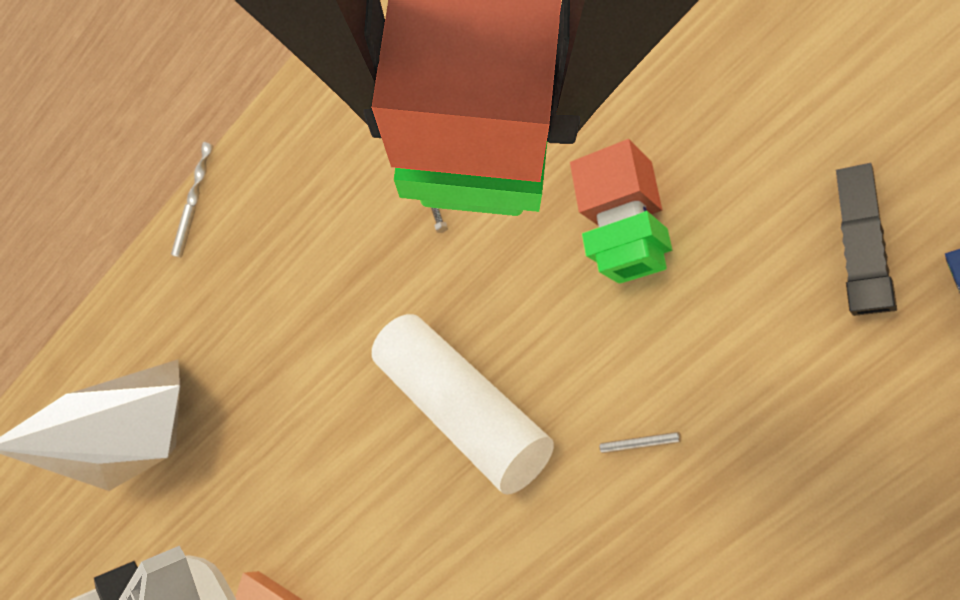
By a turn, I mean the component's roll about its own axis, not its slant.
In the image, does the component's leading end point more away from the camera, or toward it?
away
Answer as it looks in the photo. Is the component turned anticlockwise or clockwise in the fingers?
clockwise
